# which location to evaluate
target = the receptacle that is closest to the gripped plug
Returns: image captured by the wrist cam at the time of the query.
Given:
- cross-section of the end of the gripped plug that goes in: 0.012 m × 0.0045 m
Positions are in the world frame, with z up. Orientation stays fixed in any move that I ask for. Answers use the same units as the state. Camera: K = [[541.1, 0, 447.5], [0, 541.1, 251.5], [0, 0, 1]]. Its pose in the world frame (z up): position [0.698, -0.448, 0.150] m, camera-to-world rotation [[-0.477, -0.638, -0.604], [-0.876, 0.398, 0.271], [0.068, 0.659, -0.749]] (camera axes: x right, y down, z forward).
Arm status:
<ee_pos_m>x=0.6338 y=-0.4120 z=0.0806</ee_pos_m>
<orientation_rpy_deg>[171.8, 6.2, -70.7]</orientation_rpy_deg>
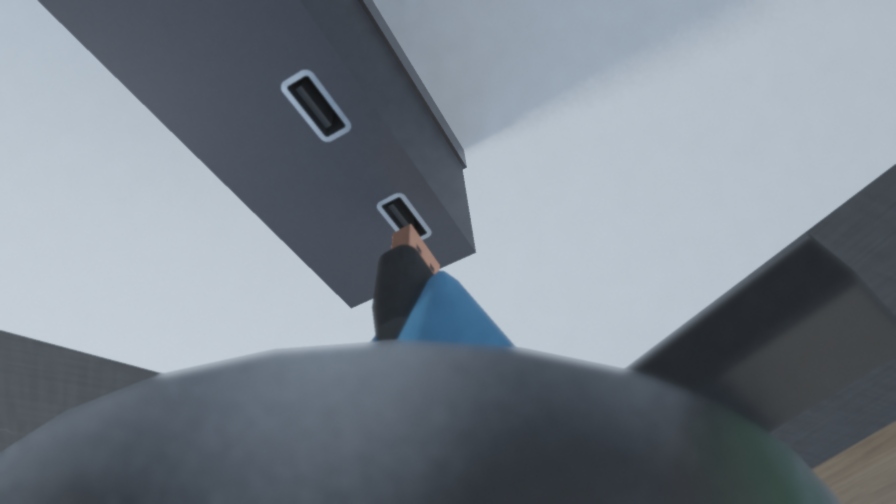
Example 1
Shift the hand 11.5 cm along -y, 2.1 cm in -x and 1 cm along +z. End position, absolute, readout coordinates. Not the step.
x=0.6128 y=-0.5270 z=0.0906
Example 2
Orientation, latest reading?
[171.8, 6.2, -70.7]
